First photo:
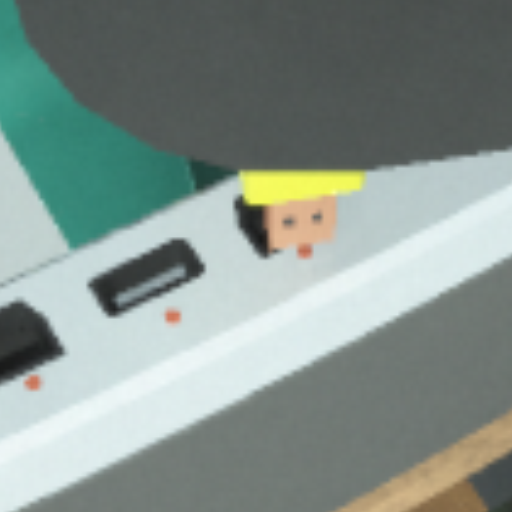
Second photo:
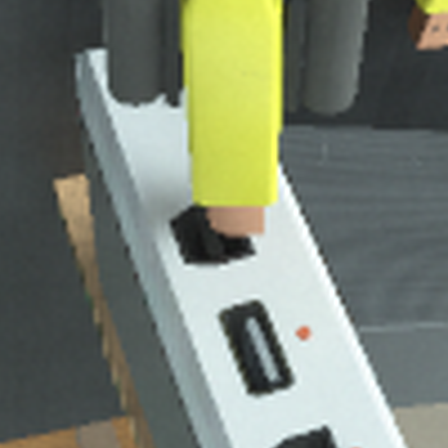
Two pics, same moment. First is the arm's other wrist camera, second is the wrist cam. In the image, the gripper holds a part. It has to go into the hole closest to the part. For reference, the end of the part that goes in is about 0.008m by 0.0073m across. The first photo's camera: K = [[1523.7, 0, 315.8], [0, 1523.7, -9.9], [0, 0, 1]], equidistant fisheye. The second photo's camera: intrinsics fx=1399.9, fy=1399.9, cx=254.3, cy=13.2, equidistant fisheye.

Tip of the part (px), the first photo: [297, 222]
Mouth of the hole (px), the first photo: [277, 214]
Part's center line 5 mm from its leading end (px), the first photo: [297, 199]
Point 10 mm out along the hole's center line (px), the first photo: [278, 168]
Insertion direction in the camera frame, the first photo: [-0.03, 0.68, 0.73]
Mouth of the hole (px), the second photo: [210, 233]
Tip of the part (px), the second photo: [237, 212]
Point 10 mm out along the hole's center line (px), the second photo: [210, 192]
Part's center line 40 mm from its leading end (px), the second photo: [233, 22]
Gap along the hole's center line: 3 mm
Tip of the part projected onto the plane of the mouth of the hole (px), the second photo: [236, 223]
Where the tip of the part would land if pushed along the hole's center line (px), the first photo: [297, 235]

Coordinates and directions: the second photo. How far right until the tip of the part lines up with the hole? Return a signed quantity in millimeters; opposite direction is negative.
-4

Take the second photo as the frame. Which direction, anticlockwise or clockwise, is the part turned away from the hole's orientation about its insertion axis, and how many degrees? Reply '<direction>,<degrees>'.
clockwise,20

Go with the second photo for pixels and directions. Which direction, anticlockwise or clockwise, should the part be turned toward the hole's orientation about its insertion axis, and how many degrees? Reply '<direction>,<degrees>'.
anticlockwise,20

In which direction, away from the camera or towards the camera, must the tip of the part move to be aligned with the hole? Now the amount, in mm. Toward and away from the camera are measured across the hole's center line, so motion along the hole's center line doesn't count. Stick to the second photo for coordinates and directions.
Towards, 2 mm
